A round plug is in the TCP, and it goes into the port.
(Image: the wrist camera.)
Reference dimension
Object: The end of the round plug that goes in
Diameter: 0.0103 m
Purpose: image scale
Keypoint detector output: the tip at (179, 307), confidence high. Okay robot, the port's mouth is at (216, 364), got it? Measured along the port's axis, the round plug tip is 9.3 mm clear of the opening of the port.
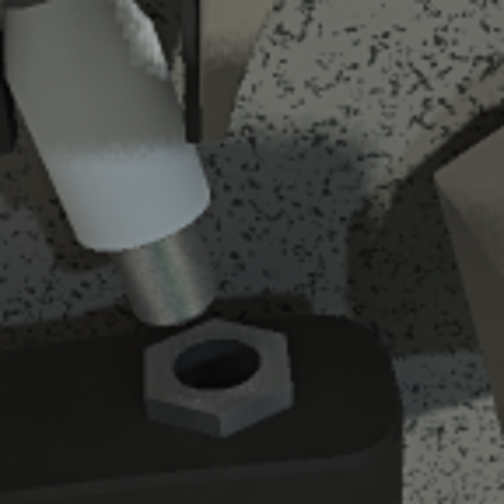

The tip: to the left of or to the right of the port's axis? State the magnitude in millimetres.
3.5 mm left

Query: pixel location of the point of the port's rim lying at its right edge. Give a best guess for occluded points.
(260, 358)

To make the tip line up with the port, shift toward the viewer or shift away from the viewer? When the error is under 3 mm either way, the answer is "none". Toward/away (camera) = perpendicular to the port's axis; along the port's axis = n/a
none

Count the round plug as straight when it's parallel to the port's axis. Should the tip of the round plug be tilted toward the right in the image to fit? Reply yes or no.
no

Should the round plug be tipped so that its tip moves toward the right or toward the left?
Its tip should move toward the left.

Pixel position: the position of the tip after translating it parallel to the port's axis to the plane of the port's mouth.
(188, 368)

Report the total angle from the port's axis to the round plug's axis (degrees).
9
